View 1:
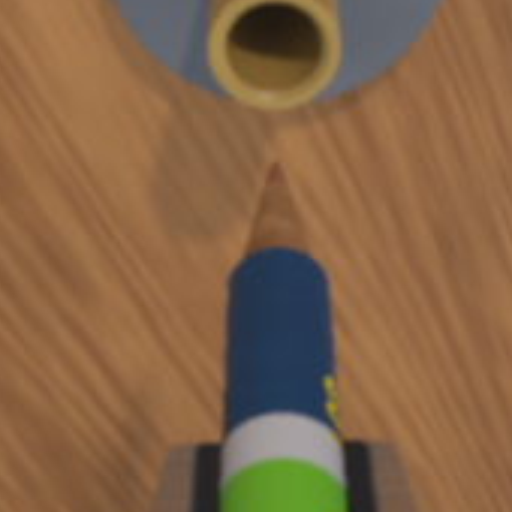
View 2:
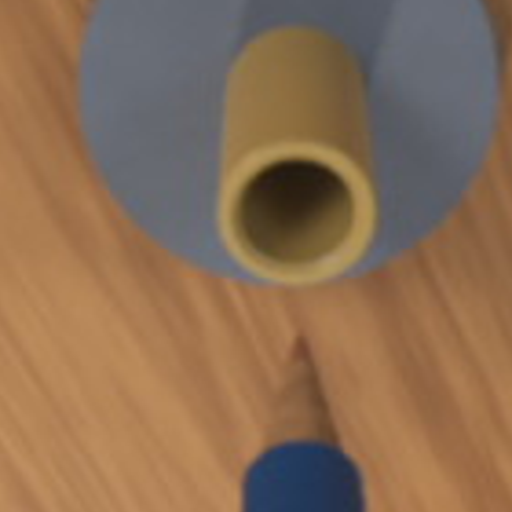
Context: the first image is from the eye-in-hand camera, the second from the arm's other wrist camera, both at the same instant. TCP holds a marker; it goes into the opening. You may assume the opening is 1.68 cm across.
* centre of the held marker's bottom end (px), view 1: (275, 164)
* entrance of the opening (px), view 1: (273, 51)
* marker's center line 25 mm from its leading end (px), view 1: (277, 262)
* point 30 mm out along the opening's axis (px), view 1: (275, 139)
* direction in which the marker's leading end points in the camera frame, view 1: [0.01, -0.62, 0.78]
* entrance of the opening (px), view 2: (297, 216)
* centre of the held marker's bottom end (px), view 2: (299, 338)
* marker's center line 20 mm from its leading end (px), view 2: (301, 431)
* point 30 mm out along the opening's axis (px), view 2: (299, 325)
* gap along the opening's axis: 35.2 mm
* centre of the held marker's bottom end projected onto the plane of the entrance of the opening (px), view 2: (297, 207)
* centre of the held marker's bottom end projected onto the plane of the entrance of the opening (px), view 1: (273, 58)
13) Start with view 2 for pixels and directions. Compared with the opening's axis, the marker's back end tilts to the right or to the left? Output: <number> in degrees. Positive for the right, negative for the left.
0
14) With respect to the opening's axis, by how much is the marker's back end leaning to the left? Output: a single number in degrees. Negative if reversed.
0
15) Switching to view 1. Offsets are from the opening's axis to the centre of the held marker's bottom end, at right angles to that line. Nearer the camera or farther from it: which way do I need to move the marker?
Nearer the camera.
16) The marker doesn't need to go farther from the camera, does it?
No, it doesn't.
